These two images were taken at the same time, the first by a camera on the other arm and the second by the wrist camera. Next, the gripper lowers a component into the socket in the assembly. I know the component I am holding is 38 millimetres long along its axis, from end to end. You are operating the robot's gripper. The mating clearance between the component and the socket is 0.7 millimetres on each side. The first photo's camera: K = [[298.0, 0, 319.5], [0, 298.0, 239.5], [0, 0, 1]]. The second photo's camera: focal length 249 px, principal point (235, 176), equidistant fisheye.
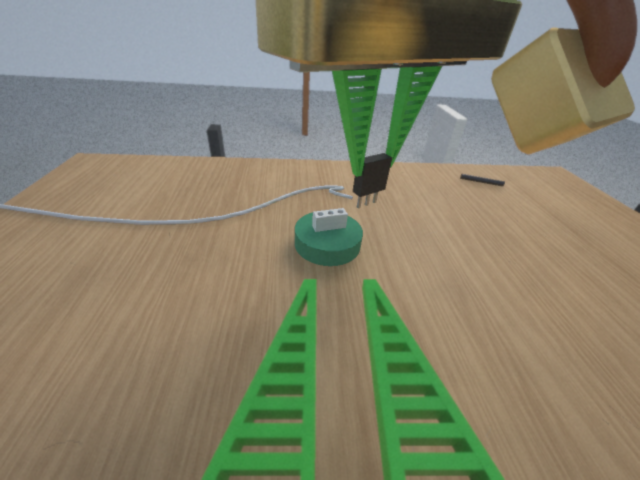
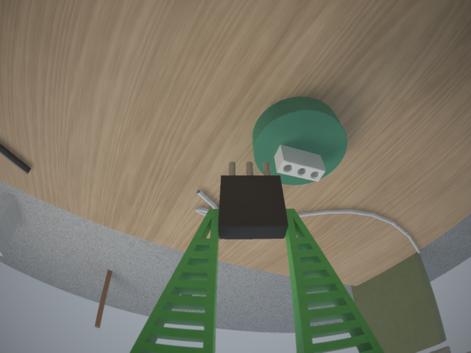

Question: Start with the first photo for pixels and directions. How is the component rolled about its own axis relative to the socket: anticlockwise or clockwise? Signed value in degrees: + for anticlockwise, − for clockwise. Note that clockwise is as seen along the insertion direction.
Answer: 16
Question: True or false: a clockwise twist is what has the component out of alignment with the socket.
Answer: False
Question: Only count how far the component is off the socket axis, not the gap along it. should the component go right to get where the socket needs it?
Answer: no
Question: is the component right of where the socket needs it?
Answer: yes
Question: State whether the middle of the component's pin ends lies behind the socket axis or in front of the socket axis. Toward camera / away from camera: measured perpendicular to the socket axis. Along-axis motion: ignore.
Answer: Behind
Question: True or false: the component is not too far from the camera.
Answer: False
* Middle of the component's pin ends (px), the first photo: (366, 204)
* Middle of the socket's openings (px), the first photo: (330, 212)
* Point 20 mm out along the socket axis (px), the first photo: (332, 188)
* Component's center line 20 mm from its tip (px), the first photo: (370, 181)
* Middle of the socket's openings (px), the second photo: (302, 172)
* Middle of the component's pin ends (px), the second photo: (249, 164)
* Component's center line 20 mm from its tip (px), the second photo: (251, 196)
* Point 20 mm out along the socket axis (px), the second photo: (310, 202)
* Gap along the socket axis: 0.36 cm
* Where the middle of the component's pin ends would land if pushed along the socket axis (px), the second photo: (249, 158)
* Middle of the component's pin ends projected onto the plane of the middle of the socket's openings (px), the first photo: (365, 208)
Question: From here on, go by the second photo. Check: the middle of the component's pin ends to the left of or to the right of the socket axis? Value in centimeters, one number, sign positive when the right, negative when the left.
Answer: -2.48
